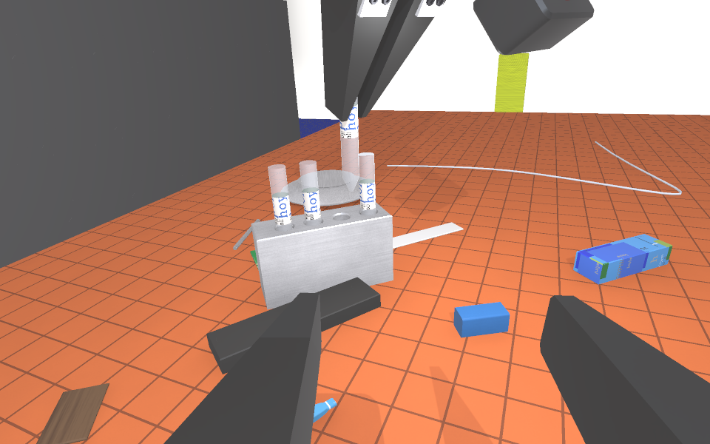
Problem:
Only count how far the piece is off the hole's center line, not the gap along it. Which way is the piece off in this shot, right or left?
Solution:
It's off to the right.
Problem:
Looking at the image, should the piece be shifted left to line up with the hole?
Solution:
Yes
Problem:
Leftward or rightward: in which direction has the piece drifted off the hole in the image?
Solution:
Rightward
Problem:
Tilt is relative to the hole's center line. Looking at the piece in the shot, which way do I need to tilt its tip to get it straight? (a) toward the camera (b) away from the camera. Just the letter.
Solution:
a
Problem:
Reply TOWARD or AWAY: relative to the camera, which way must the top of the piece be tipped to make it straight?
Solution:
AWAY
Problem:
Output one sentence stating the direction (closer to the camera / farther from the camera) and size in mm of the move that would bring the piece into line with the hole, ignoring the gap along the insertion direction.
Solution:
Move it 10 mm farther from the camera.
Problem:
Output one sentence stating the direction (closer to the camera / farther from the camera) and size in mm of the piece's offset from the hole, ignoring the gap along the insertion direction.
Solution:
The piece is 10 mm closer to the camera.
